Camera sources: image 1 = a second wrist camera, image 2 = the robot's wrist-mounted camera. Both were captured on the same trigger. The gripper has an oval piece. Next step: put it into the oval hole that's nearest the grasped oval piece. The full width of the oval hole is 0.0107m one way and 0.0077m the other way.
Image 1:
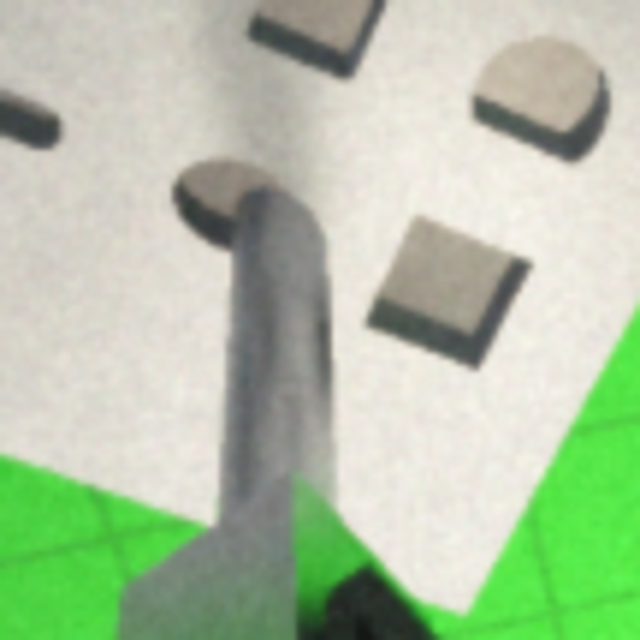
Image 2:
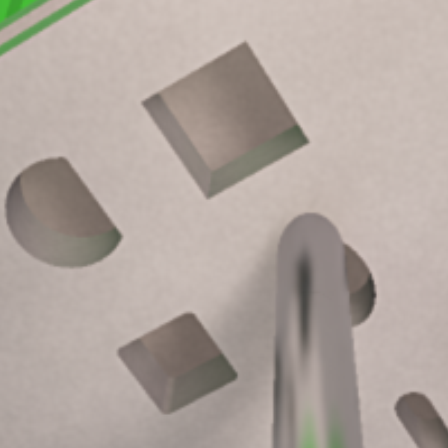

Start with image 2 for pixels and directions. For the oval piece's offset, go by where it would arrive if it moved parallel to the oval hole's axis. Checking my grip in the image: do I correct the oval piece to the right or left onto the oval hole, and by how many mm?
Right, 2 mm
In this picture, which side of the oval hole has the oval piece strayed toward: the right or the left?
It has strayed toward the left.
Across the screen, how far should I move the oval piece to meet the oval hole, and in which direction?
2 mm to the right
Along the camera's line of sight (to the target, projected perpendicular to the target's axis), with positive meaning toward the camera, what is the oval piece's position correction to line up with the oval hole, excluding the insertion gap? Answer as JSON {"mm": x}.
{"mm": -4}
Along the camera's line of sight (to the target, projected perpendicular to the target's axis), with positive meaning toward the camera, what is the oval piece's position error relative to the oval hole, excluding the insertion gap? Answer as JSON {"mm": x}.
{"mm": 4}
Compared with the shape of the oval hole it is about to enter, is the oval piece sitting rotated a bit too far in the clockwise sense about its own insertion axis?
Yes
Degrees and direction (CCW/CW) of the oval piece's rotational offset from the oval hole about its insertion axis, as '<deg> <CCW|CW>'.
29 CW
